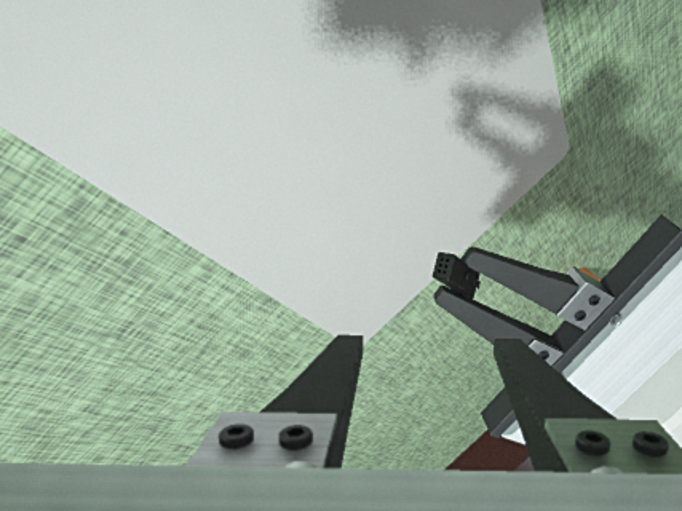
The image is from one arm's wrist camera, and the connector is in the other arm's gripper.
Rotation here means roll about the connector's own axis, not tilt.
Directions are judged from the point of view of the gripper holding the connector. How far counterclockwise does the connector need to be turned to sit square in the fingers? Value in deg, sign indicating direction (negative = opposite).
+32
